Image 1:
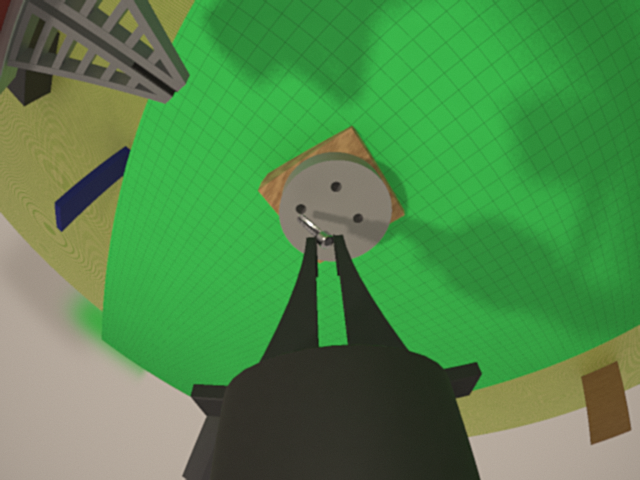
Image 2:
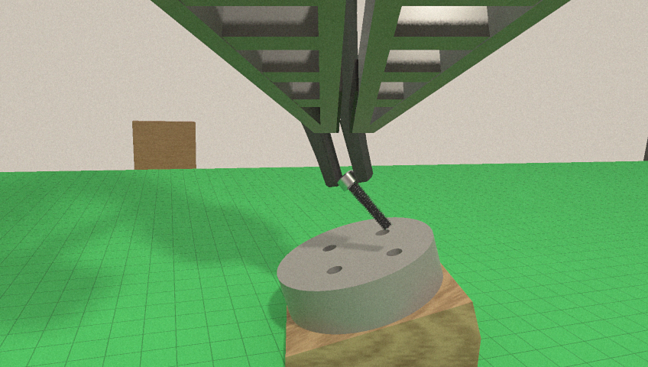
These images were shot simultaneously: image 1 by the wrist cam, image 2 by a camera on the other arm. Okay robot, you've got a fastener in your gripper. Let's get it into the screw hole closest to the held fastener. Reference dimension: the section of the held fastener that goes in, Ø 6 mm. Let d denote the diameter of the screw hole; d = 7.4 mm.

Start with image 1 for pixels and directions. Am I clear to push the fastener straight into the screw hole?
No. Swing the fastener's rear end 32° left, pivoting on its tip. Move the fastener 0.7 mm toward the camera. Then push it straight in.
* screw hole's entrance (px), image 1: x=301, y=209
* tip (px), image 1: x=300, y=218
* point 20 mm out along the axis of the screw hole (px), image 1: x=300, y=223
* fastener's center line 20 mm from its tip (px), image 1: x=317, y=233
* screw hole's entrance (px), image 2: x=394, y=252
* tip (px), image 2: x=388, y=227
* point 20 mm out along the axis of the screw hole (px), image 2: x=383, y=210
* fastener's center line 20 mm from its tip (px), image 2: x=359, y=193
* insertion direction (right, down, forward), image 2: [0.27, 0.94, 0.22]
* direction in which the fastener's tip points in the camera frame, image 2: [0.64, 0.76, -0.16]
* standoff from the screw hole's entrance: 11.6 mm
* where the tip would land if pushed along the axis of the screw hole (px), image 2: x=394, y=251
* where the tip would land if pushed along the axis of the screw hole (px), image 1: x=301, y=210
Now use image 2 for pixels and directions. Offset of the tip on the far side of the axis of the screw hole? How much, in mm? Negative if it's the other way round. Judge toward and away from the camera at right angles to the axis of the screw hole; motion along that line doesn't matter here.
+0.7
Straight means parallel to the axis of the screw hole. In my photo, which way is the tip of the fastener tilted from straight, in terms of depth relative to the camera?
Toward the camera
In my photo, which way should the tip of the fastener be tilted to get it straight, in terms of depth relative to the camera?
Away from the camera
